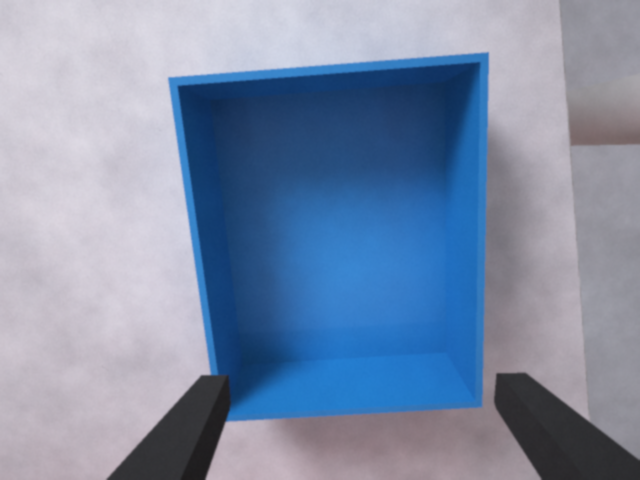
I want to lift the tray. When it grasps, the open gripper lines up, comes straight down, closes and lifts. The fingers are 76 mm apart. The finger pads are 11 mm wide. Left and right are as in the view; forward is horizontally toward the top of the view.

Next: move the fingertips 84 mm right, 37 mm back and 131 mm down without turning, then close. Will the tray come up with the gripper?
Yes

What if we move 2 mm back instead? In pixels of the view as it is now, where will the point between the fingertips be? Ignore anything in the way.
(361, 396)

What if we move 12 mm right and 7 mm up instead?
(407, 404)

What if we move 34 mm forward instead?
(364, 274)

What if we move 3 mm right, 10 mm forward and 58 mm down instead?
(357, 288)

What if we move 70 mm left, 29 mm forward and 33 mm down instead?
(157, 260)

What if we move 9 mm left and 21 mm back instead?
(330, 449)

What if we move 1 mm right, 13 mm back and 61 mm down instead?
(351, 335)
